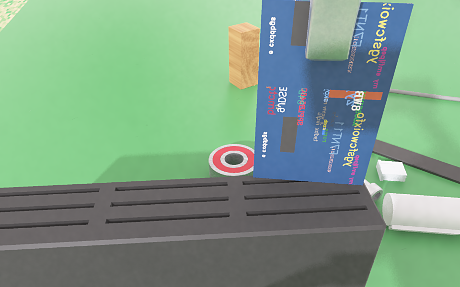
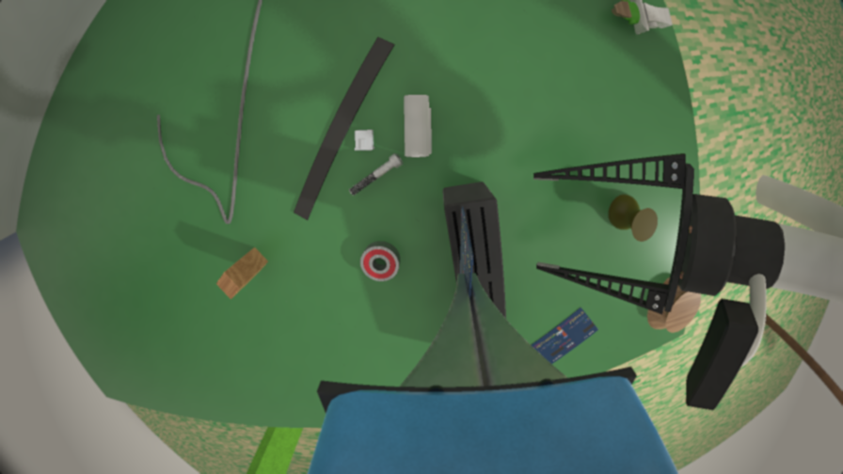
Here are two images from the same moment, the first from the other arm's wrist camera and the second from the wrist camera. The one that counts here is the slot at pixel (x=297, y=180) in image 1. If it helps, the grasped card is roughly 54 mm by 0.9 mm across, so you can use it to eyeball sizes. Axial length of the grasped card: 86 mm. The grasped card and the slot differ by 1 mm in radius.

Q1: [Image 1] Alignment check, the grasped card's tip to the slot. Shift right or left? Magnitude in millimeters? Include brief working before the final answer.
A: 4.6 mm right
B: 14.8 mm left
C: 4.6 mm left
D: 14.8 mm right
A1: Tip at (307,181), slot at (297,180)
Gap along the axis ≈ 1.3 mm
Pushed straight in, it lands at (306,182)
Its miss has a component of 9.4 px right
Scale that way ≈ 2.03 px/mm
Offset = 9.4 / 2.03 = 4.6 mm
So: C
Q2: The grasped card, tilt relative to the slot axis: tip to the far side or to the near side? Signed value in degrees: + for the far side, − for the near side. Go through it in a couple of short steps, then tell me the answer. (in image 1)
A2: Tip at (307,181)
50 mm back along its center line: (321,90)
If it were straight, that would be at (320,91)
The difference has a component of 1.5 px to the far side
At about 1.11 px/mm, that's 1.5 / 1.11 = 1.4 mm
Its tail end leans asin(1.4 / 50) = 2° that way, so its tip points to the near side
So: -2
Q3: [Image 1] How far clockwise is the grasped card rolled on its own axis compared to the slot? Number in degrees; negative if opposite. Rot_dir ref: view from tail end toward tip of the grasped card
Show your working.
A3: Across its tip, its midline runs from (255,177) to (359,184)
Matched to the slot, that would run from (255,182) to (357,179)
So it's rolled about 9° clockwise
So: 9
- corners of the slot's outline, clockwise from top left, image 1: (242,181), (351,175), (353,179), (242,184)
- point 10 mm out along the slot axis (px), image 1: (299,165)
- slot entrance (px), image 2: (459,245)
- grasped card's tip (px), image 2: (461,241)
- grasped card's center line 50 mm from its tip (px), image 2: (465,271)
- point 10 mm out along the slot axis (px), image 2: (460,251)
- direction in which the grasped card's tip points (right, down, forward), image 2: [0.08, -0.35, 0.93]
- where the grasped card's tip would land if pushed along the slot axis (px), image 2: (461,240)
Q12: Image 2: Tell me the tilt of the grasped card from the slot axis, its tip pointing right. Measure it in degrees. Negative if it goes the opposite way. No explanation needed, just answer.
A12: 1
